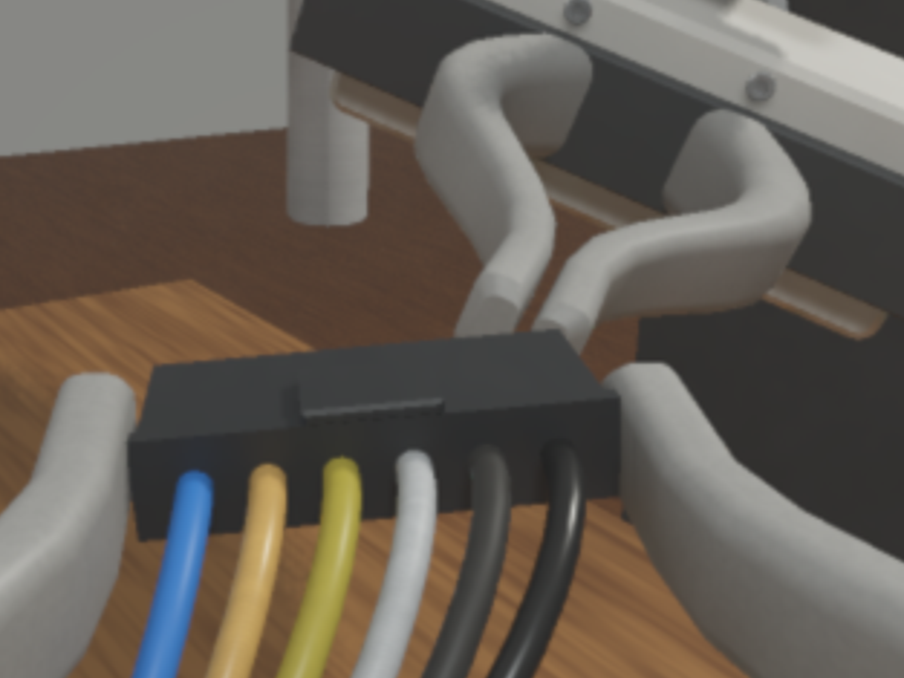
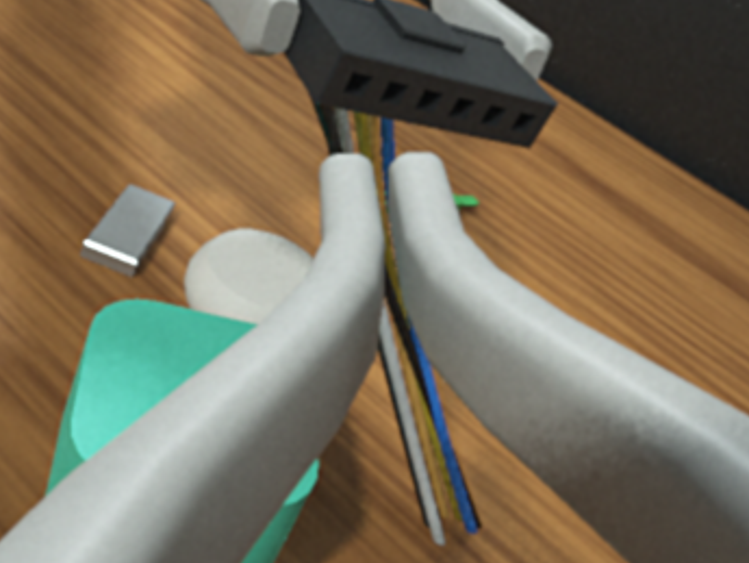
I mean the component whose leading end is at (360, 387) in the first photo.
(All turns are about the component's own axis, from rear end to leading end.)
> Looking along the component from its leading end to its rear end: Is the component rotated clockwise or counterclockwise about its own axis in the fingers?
clockwise
